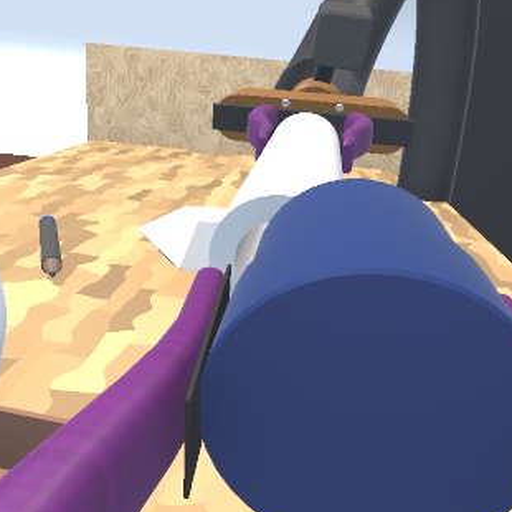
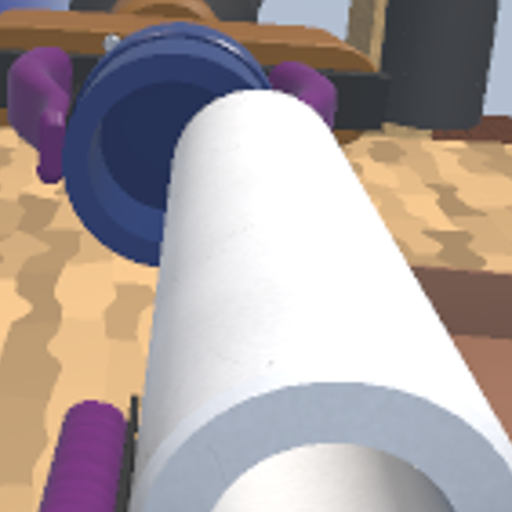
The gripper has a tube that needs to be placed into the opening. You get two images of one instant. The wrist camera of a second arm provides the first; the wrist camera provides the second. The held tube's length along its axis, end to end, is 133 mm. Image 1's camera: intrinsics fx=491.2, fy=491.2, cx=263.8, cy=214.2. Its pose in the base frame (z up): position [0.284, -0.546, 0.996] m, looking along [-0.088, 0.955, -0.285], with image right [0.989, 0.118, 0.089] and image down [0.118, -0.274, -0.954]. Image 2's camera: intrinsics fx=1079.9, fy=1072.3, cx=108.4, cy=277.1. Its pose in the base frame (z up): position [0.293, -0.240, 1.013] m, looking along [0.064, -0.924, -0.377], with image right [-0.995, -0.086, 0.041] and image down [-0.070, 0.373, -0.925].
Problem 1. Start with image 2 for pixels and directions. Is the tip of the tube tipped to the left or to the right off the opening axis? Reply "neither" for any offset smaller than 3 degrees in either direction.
neither

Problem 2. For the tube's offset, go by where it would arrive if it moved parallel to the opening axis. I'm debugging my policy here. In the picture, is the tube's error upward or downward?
Downward

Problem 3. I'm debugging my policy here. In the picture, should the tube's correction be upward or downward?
Upward
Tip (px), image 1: [279, 263]
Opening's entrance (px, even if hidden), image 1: [352, 273]
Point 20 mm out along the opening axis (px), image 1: [348, 239]
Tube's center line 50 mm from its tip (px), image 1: [293, 197]
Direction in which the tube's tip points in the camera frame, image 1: [-0.12, 0.33, -0.94]
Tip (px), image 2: [255, 172]
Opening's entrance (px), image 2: [171, 164]
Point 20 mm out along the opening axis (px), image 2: [168, 189]
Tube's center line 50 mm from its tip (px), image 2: [270, 248]
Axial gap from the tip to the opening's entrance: 0.11 cm
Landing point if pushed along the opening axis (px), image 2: [255, 171]
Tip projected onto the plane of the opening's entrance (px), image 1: [278, 265]
